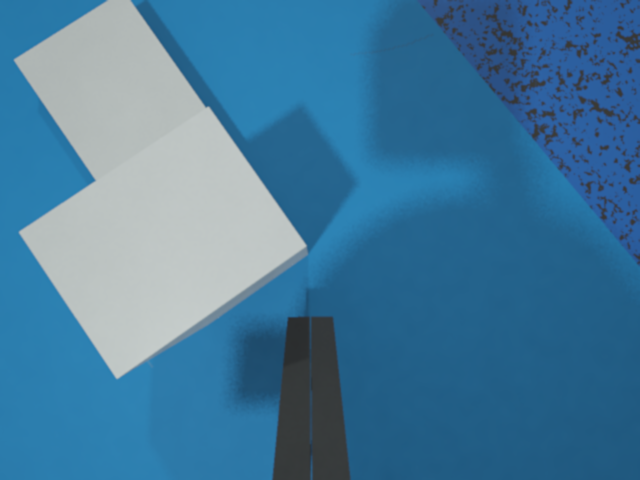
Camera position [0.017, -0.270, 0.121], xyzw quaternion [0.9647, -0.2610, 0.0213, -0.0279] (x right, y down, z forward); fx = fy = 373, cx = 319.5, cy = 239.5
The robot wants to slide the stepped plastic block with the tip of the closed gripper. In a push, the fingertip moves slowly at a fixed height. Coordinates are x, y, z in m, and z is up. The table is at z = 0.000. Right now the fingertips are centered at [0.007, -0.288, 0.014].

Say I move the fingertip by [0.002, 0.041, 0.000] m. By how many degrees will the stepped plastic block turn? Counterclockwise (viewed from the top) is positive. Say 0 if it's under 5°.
15
